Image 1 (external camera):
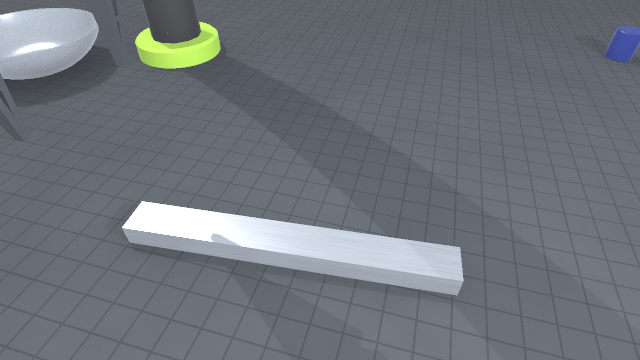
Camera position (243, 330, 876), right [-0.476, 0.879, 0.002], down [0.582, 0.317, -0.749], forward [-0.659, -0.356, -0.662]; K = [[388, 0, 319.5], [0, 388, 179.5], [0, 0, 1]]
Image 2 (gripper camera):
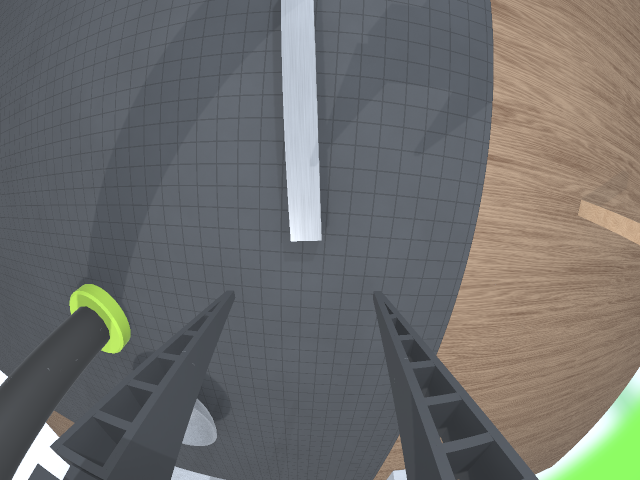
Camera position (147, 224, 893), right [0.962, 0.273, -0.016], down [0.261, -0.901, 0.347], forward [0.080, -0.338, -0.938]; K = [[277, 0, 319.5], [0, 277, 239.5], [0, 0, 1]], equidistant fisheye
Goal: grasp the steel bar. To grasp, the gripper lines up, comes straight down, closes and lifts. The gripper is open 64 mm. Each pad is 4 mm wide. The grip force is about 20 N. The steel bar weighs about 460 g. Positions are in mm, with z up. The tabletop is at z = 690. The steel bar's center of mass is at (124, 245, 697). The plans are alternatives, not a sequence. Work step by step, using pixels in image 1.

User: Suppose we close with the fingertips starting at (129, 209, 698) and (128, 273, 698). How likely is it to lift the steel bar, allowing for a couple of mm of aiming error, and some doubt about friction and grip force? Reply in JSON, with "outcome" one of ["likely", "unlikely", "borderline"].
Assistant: Open fingertips: (233, 227) and (326, 268)
Their height above the table: 8 mm
Way in: a finger hits the steel bar at (234, 219).
Answer: {"outcome": "unlikely"}

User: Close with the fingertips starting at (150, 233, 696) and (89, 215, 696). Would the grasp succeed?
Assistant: Open fingertips: (244, 270) and (278, 193)
Their height above the table: 6 mm
Way in: clear.
The fingers overlap it by 8 mm from their tips.
Width at the pads: 22 mm
Once gripped, the pads press on it head-on.
Weight: about 460 g
Center of mass: (287, 244), 18 mm horizontally from the middle of where it's gripped
The pads can hold that.
Answer: Yes.

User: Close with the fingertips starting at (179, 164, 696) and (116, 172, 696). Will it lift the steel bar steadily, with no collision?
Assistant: Open fingertips: (114, 259) and (202, 196)
Their height above the table: 6 mm
Way in: clear.
The fingers overlap it by 7 mm from their tips.
Width at the pads: 27 mm
Once gripped, the pads press on it about 25° from head-on.
Weight: about 460 g
Center of mass: (287, 244), 81 mm horizontally from the middle of where it's gripped
That's more twist than the pads can resist.
Answer: No.

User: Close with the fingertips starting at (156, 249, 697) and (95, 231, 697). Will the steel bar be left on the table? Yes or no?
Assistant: Open fingertips: (262, 290) and (293, 205)
Their height above the table: 7 mm
Way in: clear.
The fingers overlap it by 7 mm from their tips.
Width at the pads: 22 mm
Once gripped, the pads press on it head-on.
Weight: about 460 g
Center of mass: (287, 244), 5 mm horizontally from the middle of where it's gripped
The pads can hold that.
Answer: No

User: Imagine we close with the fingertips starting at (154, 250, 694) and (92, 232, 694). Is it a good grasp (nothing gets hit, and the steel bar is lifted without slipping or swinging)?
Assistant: Open fingertips: (267, 290) and (296, 206)
Their height above the table: 4 mm
Way in: clear.
The fingers overlap it by 9 mm from their tips.
Width at the pads: 22 mm
Once gripped, the pads press on it head-on.
Weight: about 460 g
Center of mass: (287, 244), 3 mm horizontally from the middle of where it's gripped
The pads can hold that.
Answer: Yes.

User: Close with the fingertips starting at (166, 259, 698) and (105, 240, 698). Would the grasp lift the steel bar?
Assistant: Open fingertips: (266, 312) and (297, 219)
Their height above the table: 8 mm
Way in: clear.
The fingers overlap it by 6 mm from their tips.
Width at the pads: 22 mm
Once gripped, the pads press on it head-on.
Weight: about 460 g
Center of mass: (287, 244), 1 mm horizontally from the middle of where it's gripped
The pads can hold that.
Answer: Yes

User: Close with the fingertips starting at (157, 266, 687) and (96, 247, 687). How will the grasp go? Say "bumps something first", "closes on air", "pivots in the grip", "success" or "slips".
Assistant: Open fingertips: (288, 315) and (314, 225)
Their height above the table: -3 mm
Way in: a finger hits the table at (318, 224).
Answer: bumps something first
